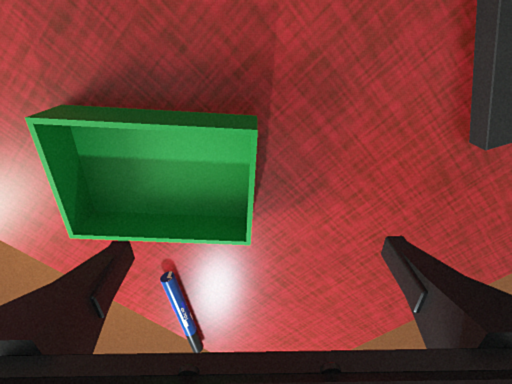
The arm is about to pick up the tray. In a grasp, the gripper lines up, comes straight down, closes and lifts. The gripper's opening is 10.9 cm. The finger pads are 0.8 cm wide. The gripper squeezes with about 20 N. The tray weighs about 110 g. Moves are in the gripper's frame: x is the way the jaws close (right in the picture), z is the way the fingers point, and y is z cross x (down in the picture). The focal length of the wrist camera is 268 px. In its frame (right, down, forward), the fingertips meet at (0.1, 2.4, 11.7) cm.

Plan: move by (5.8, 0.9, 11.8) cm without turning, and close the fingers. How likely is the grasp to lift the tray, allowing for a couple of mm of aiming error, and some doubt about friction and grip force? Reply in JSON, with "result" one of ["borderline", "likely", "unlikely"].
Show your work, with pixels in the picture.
Open fingertips: (260, 159) and (391, 156)
Their height above the table: 1.4 cm
Way in: a finger hits the tray at (252, 166).
Answer: {"result": "unlikely"}

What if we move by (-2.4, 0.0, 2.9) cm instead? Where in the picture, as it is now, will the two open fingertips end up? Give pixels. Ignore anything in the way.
(109, 212) and (313, 208)

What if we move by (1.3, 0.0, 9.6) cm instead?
(201, 161) and (346, 158)

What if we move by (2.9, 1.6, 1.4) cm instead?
(207, 253) and (420, 250)
